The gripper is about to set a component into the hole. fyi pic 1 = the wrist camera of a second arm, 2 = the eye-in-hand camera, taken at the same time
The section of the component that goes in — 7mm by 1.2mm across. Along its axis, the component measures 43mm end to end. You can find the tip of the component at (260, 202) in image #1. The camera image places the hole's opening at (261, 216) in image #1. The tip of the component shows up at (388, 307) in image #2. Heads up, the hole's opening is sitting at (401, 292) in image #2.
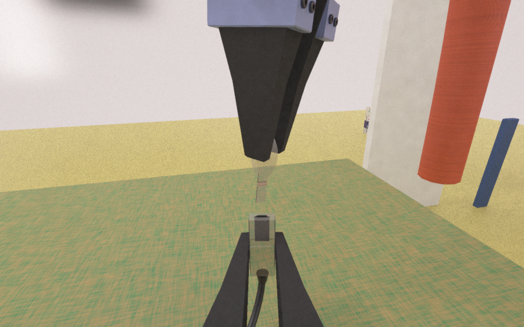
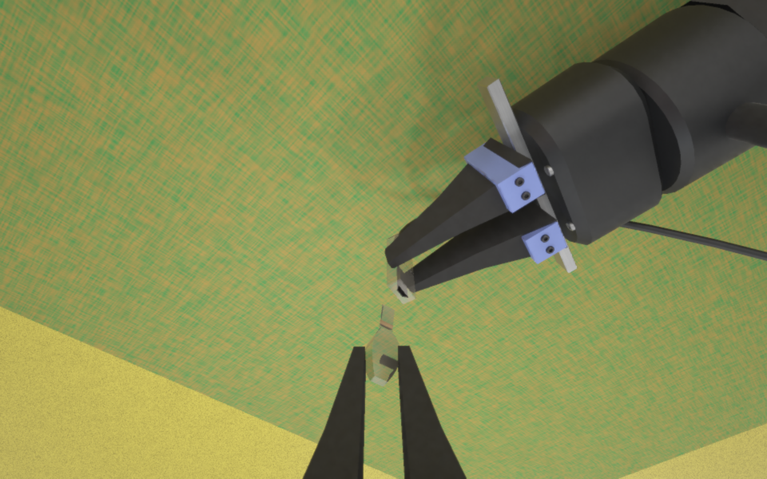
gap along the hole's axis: 4.9 mm
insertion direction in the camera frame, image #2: [0.01, -0.57, 0.82]

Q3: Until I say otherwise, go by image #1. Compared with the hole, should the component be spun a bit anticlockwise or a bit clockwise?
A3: clockwise

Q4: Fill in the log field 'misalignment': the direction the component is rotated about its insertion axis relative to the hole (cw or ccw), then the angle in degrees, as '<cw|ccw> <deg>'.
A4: ccw 28.4
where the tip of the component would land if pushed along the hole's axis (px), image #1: (260, 209)

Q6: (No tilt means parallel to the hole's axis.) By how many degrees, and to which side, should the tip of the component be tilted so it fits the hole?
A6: 5.6° to the right

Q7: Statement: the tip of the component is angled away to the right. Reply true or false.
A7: false

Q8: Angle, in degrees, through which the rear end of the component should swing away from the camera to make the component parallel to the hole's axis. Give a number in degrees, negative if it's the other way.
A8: -2.3

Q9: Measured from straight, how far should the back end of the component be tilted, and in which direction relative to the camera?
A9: 2.3°, toward the camera
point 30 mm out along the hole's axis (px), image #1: (261, 168)
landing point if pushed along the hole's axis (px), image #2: (388, 300)
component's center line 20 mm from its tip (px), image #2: (384, 337)

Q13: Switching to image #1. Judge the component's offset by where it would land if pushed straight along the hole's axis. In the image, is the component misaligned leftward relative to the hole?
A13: Yes

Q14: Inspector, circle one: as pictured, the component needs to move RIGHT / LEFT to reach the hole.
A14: Right
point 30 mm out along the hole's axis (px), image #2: (403, 340)

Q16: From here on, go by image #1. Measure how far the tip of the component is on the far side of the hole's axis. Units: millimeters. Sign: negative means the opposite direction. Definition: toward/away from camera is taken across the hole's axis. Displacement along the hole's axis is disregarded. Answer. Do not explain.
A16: +8.8

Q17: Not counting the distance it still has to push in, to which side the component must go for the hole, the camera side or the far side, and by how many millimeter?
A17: To the camera side, 8.8 mm.
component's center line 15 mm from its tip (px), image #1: (262, 179)
